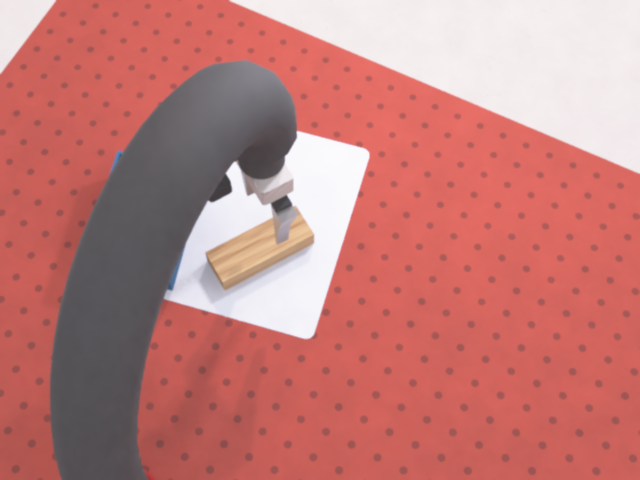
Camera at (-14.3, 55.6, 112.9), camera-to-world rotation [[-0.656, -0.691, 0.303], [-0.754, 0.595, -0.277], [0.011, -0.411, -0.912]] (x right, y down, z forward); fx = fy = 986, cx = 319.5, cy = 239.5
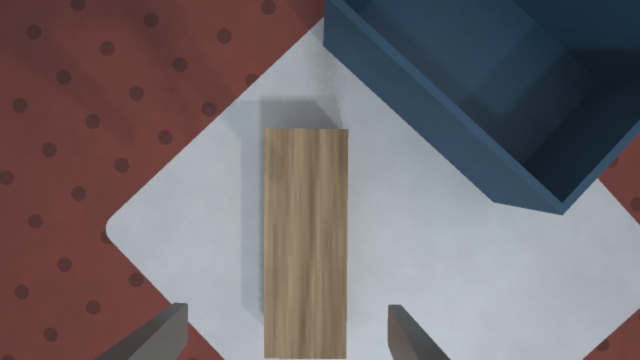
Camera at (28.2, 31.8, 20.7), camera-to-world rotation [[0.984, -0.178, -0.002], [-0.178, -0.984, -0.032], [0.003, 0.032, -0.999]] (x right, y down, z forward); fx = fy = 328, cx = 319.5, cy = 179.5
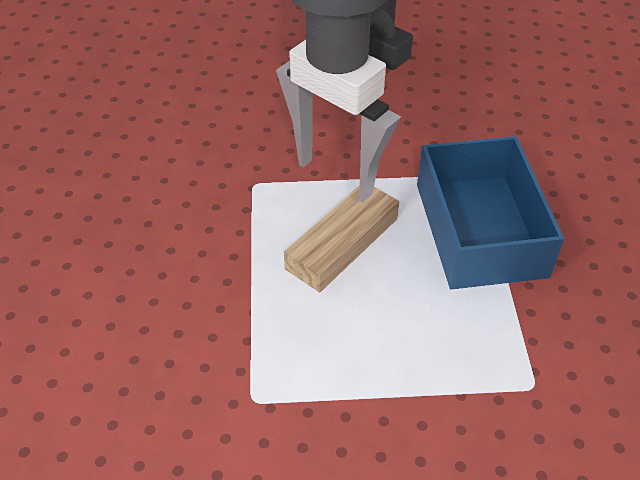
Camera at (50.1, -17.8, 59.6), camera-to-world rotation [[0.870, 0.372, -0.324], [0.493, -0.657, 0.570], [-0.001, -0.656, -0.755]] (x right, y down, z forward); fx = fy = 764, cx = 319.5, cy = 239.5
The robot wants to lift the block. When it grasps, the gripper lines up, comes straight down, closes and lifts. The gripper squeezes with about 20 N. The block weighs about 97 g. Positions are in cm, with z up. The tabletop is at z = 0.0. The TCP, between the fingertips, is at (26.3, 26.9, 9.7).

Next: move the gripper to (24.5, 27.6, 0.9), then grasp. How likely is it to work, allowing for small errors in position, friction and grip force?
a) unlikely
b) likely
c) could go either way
a

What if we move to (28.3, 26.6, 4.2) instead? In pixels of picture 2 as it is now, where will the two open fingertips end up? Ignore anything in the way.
(272, 270) and (406, 271)

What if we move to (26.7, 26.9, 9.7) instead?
(202, 319) and (401, 320)

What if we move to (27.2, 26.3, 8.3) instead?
(229, 316) and (407, 317)

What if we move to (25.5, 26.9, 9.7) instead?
(166, 325) and (366, 327)
